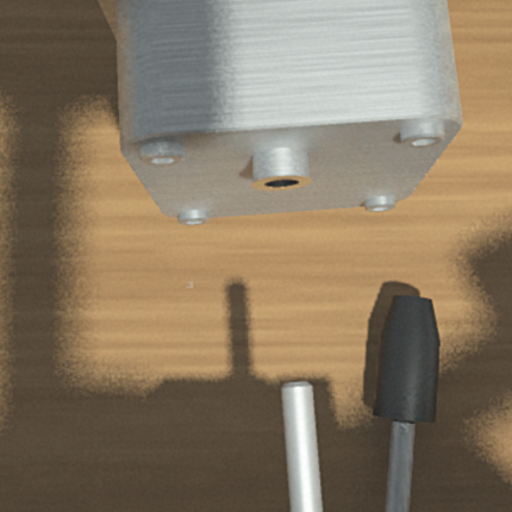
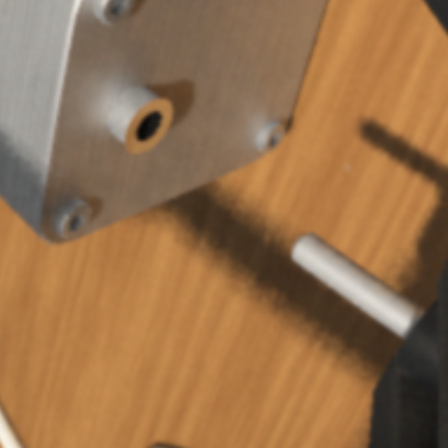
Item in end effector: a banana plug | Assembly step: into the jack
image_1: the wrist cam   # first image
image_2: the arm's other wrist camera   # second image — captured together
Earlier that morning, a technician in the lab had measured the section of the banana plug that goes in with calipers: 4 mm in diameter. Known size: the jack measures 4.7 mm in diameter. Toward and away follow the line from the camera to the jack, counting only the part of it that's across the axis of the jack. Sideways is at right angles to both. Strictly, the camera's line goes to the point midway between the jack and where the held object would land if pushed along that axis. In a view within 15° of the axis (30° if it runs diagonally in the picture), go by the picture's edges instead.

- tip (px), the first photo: (296, 382)
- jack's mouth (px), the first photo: (281, 183)
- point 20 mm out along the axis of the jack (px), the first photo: (293, 332)
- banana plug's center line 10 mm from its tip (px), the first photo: (302, 464)
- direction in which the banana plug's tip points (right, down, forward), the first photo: [-0.07, -0.97, 0.23]
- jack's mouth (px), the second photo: (148, 126)
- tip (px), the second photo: (300, 243)
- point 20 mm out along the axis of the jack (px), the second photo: (262, 213)
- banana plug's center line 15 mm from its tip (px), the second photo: (402, 316)
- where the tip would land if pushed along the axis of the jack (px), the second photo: (147, 127)
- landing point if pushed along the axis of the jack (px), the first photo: (280, 182)

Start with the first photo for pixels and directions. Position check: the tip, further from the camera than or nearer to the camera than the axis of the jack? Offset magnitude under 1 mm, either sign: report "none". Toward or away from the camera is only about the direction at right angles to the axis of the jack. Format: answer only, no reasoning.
none

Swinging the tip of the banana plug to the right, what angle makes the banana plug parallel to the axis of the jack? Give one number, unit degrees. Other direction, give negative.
0

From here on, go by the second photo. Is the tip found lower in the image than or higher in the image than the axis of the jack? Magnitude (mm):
0 mm
